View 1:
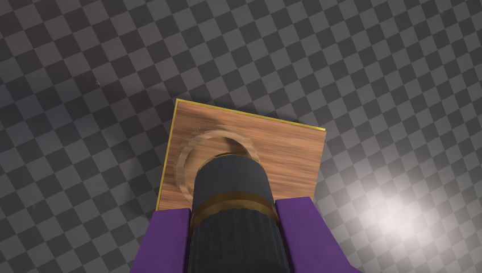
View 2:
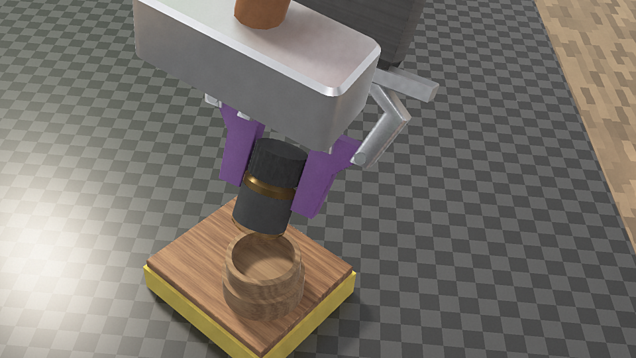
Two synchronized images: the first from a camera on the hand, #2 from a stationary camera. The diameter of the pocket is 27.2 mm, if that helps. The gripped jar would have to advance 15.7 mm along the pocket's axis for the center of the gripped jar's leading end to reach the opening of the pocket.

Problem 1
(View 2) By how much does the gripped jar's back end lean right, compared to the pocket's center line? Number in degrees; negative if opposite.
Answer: 16
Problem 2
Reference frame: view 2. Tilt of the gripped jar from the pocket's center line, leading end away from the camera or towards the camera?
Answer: Towards
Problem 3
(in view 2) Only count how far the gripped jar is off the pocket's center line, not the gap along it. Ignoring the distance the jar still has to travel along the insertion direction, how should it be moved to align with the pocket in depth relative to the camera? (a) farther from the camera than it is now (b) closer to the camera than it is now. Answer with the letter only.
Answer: b
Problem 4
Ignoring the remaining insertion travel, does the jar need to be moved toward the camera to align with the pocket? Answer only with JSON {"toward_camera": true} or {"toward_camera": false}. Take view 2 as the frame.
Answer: {"toward_camera": true}
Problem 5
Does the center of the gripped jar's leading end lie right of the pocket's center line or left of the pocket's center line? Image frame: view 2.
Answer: Left
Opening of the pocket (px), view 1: (219,172)
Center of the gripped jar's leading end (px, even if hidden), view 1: (230,178)
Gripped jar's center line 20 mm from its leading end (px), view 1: (235,228)
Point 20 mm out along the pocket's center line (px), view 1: (223,184)
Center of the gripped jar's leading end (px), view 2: (256,228)
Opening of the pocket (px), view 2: (263,254)
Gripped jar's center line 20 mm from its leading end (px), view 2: (271,184)
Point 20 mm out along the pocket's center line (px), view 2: (263,222)
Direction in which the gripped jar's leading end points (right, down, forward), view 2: [-0.31, 0.90, 0.31]
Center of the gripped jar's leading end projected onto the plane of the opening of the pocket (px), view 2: (256,253)
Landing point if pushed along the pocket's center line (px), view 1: (226,169)
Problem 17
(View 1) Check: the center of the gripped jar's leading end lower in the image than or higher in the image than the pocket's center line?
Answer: Higher
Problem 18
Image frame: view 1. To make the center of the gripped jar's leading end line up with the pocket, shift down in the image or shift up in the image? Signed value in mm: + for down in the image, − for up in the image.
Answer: 1
